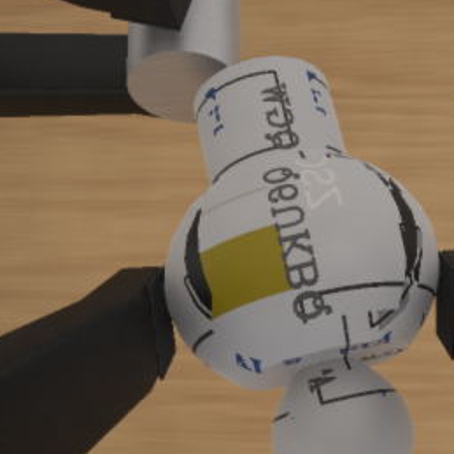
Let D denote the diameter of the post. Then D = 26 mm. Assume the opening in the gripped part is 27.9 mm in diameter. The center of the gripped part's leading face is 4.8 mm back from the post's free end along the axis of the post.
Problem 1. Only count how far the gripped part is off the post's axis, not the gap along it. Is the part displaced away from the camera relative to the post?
No

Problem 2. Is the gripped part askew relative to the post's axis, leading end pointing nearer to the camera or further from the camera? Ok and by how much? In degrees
Nearer, 3°

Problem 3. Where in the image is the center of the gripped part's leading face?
(261, 99)

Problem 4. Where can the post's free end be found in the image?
(186, 89)

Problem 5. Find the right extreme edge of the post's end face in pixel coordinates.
(243, 91)

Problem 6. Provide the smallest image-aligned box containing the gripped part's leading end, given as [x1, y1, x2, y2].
[193, 55, 326, 135]

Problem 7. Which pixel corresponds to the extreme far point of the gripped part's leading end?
(258, 134)

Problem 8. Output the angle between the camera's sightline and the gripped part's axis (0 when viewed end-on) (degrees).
58°

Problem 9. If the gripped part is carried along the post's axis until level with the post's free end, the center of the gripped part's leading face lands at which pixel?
(260, 81)

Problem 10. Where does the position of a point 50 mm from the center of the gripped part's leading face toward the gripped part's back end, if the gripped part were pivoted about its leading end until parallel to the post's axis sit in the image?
(271, 306)
